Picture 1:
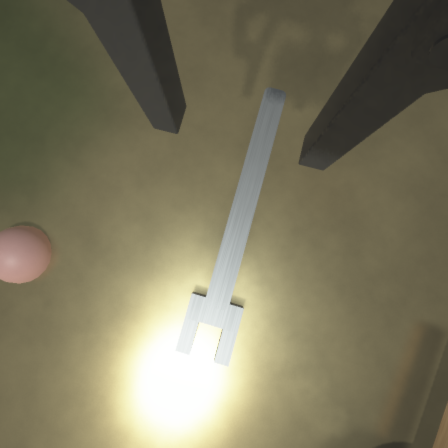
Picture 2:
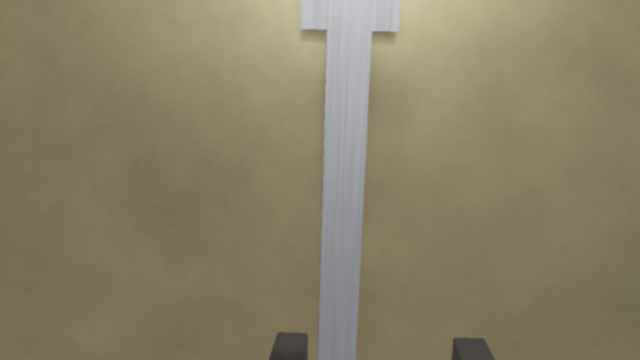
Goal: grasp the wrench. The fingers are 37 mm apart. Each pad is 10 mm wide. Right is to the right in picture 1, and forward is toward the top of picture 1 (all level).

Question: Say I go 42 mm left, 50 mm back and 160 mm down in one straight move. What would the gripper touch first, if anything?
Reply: Nothing
